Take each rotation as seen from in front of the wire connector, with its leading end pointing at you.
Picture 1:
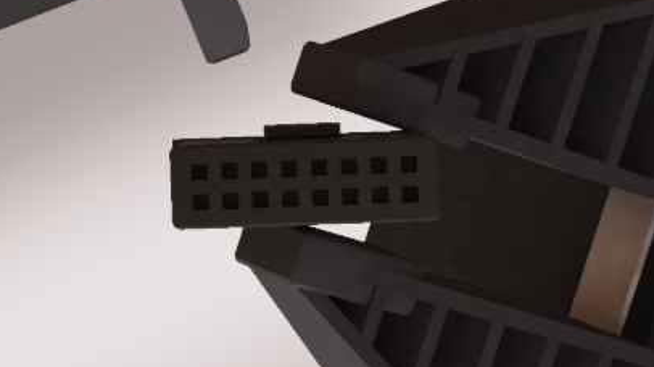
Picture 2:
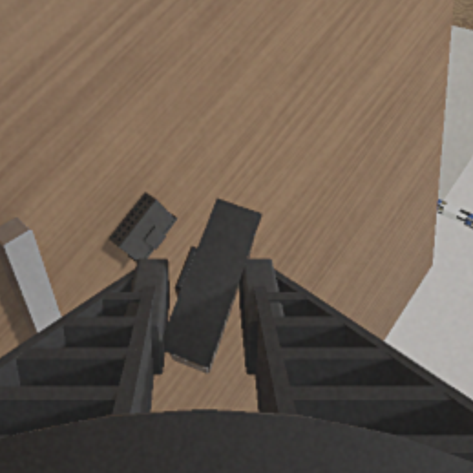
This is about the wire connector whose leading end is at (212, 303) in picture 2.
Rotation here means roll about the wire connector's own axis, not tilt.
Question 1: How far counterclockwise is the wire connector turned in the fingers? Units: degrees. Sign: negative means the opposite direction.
21
